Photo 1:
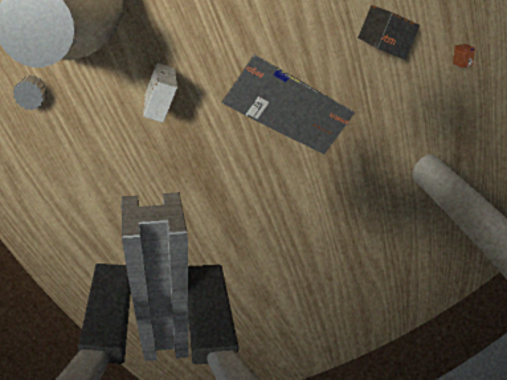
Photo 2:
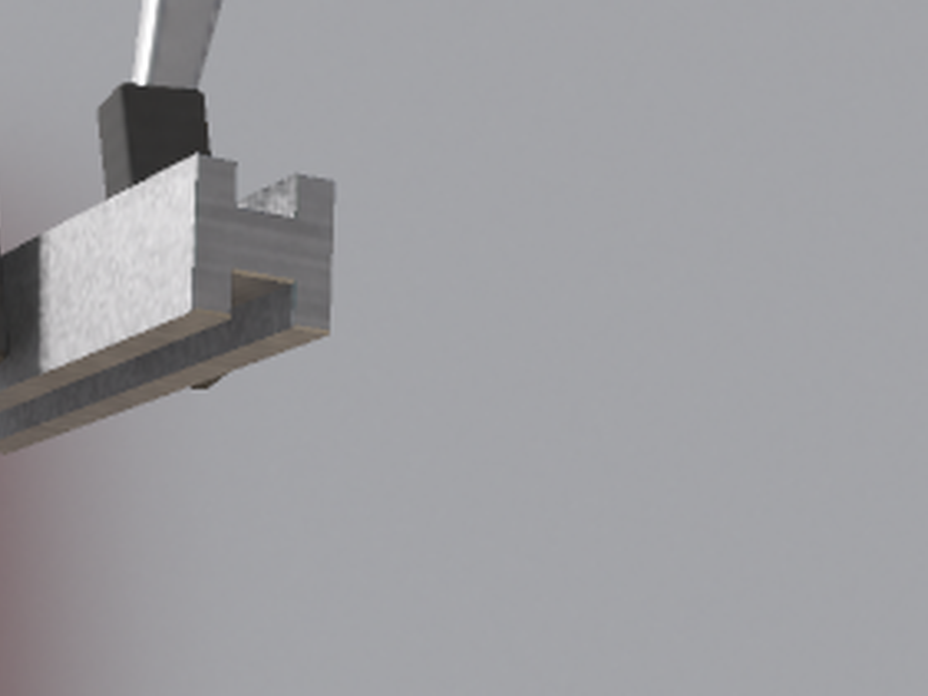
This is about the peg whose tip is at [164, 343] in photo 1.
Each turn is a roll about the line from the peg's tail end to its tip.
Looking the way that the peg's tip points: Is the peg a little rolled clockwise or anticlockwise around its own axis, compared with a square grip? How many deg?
4.7° anticlockwise
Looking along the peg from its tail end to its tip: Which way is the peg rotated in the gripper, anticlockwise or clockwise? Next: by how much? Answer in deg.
4.7° anticlockwise
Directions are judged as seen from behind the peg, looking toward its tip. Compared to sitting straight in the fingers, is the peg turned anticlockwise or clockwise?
Anticlockwise
